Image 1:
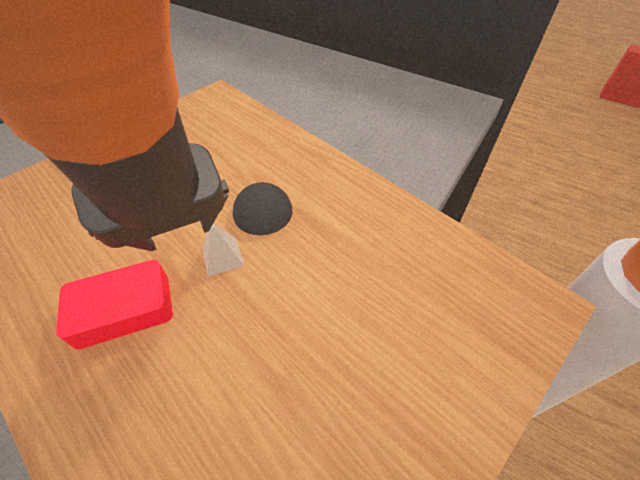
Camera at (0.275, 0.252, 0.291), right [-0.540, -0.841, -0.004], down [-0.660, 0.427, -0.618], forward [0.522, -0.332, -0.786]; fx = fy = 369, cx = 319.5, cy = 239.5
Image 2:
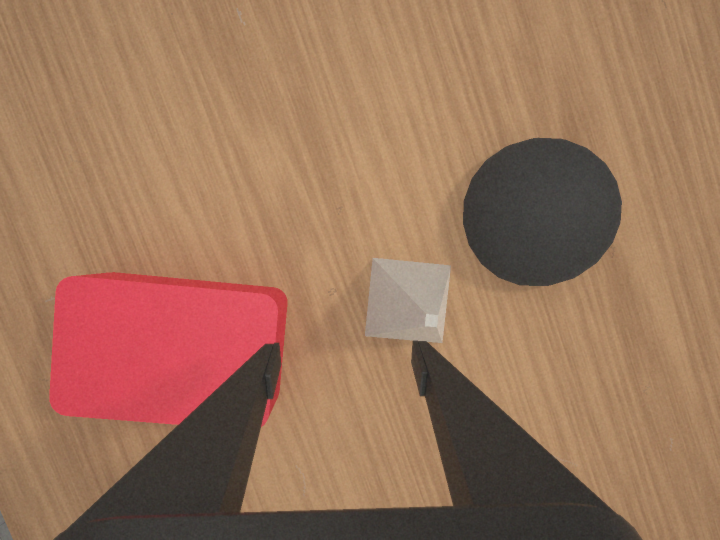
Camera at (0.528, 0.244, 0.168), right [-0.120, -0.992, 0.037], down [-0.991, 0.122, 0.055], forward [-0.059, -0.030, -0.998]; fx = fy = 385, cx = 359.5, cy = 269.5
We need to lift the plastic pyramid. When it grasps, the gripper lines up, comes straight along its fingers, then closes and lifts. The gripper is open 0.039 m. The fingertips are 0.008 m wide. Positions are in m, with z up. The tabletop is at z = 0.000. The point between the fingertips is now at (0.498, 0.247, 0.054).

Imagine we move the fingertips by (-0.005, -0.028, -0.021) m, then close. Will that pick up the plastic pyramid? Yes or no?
No

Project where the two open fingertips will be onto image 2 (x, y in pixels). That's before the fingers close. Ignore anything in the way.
(371, 341) and (480, 339)

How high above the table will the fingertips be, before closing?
0.033 m

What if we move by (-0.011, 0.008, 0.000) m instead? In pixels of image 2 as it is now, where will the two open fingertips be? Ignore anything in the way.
(258, 394) and (389, 391)

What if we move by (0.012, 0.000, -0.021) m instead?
(285, 302) and (397, 300)

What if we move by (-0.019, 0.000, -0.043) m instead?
(304, 369) and (398, 368)

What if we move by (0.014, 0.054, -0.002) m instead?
(94, 329) and (227, 327)

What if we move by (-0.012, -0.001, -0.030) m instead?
(300, 363) and (404, 361)

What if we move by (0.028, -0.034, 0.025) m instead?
(392, 245) and (558, 244)
